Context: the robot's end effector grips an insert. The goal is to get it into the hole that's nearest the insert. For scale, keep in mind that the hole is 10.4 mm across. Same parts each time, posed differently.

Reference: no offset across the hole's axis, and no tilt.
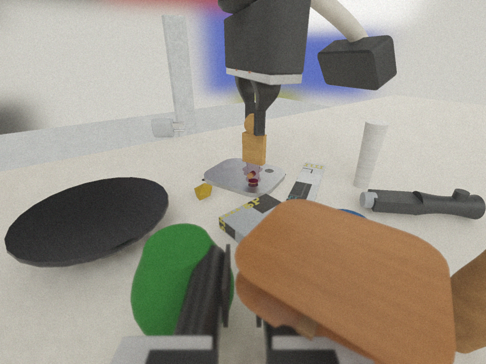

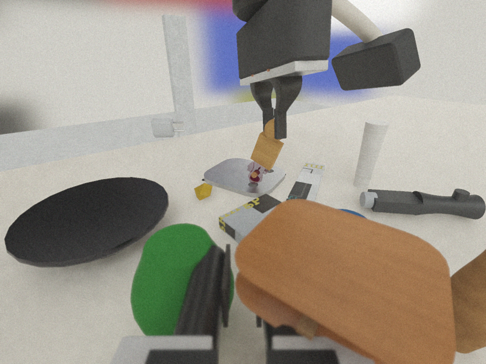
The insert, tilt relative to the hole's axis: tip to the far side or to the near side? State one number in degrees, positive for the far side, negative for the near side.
14
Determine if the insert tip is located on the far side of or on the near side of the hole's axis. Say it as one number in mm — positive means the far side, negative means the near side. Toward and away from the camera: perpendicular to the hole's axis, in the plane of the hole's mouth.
1.7
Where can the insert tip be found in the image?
[253, 181]
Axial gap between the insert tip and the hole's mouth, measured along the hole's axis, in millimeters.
3.3 mm

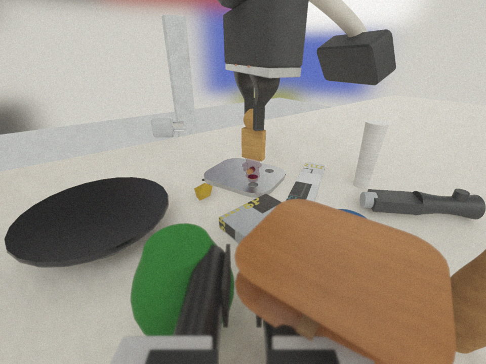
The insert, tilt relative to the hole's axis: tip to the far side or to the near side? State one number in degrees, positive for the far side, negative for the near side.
0
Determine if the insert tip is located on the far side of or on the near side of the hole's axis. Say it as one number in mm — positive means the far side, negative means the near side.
1.9
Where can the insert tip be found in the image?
[252, 180]
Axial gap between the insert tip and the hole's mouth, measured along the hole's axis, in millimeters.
4.0 mm

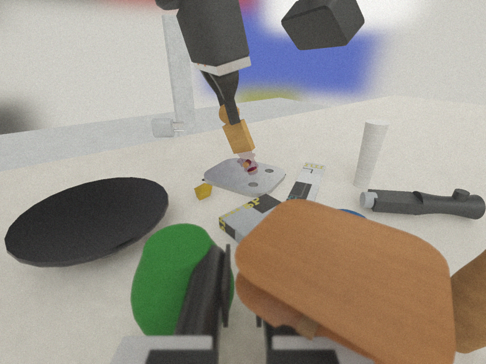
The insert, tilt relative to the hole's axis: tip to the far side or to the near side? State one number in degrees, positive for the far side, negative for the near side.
-3
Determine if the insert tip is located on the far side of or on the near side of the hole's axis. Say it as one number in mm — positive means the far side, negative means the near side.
0.0
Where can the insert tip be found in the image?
[253, 172]
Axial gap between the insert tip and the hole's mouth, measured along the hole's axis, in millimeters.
13.5 mm

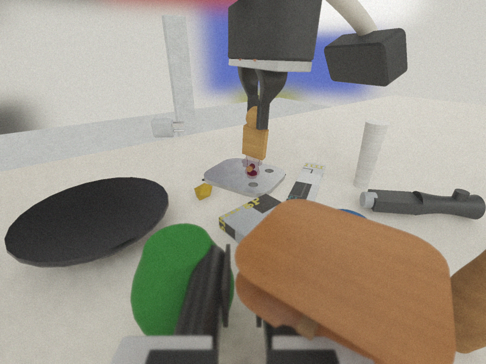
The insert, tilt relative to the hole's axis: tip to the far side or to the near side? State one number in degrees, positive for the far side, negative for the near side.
9
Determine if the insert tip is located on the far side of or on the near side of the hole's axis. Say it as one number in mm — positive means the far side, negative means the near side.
1.8
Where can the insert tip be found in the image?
[251, 176]
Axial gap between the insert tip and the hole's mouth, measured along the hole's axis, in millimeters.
8.7 mm
